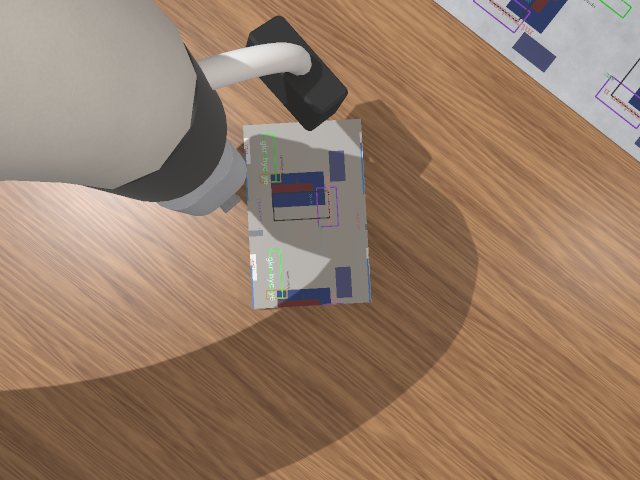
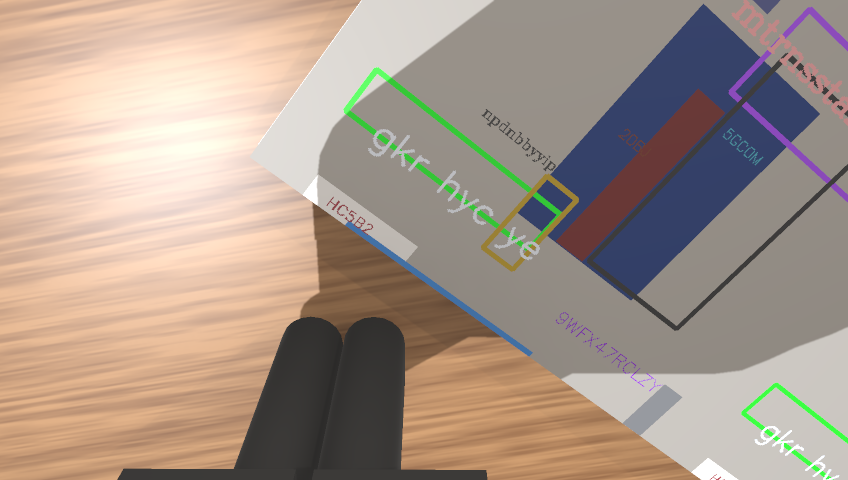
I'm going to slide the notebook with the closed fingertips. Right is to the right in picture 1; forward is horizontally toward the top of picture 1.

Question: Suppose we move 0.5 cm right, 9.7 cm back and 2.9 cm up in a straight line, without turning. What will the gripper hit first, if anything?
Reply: Nothing
